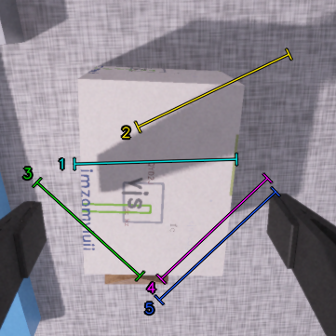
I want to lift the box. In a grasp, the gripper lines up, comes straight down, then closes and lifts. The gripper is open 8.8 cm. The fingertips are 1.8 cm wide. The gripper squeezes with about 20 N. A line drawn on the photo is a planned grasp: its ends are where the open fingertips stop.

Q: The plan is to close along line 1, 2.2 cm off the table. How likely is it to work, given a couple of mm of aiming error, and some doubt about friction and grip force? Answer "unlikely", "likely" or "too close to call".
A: likely
